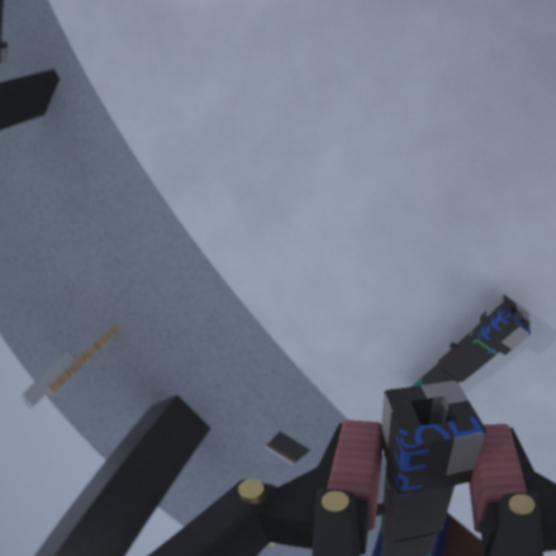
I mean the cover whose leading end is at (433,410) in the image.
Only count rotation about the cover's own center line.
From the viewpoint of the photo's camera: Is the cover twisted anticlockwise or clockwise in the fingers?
Anticlockwise
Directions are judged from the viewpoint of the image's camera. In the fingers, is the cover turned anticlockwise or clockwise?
Anticlockwise
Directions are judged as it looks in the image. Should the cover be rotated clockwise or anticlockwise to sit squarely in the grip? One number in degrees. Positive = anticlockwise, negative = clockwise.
-18
